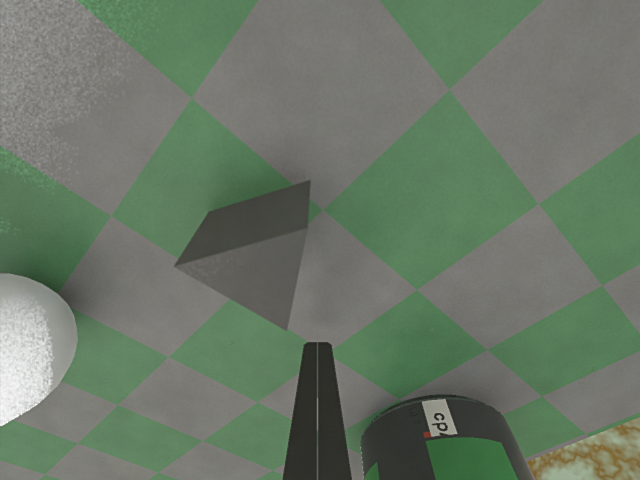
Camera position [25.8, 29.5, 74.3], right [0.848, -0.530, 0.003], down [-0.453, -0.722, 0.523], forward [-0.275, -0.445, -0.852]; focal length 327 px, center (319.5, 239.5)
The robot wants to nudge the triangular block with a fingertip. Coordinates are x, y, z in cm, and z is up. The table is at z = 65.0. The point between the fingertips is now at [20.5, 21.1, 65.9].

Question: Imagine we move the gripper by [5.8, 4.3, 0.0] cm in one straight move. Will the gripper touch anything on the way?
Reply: No

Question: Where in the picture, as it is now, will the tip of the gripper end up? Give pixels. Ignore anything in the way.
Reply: [412, 179]

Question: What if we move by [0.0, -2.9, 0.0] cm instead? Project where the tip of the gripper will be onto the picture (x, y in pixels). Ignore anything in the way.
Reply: [354, 386]

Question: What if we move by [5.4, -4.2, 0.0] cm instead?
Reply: [491, 359]
